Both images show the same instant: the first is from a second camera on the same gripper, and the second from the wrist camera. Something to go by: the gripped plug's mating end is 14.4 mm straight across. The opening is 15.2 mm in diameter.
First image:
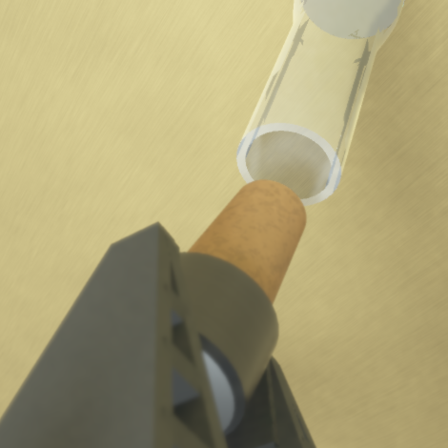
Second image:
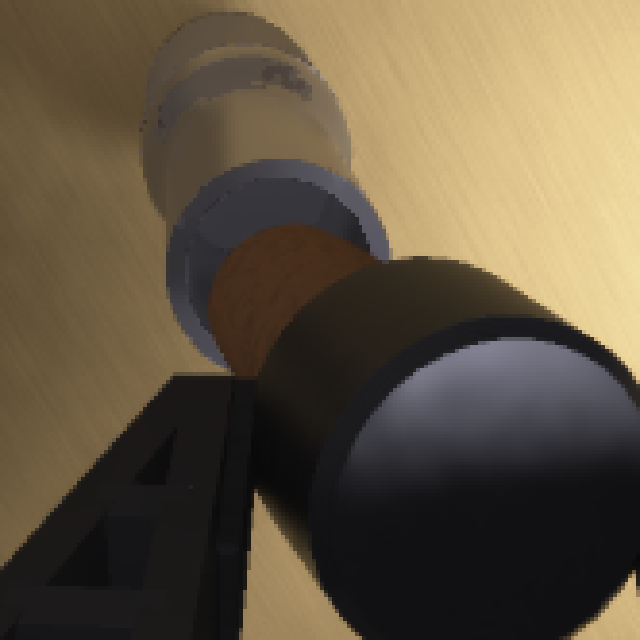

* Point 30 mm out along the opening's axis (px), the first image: [241, 294]
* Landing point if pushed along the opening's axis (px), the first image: [286, 166]
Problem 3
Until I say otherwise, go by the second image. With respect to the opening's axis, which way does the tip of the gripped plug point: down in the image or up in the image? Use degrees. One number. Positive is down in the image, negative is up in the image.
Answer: -1
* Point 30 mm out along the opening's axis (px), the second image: [308, 375]
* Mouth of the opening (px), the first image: [287, 166]
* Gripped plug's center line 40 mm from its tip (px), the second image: [489, 498]
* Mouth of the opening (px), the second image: [279, 271]
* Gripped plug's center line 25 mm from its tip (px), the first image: [212, 305]
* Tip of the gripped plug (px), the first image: [269, 213]
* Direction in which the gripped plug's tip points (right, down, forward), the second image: [-0.29, -0.27, 0.92]
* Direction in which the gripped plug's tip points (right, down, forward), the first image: [0.39, -0.50, 0.77]
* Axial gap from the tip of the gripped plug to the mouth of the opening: 12 mm
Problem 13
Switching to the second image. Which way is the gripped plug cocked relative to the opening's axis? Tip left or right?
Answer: Left
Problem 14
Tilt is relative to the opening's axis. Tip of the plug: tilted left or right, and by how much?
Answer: Left by 12°
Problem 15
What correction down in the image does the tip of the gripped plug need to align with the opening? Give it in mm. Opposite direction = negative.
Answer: 0
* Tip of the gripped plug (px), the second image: [289, 305]
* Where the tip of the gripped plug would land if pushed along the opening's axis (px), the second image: [279, 269]
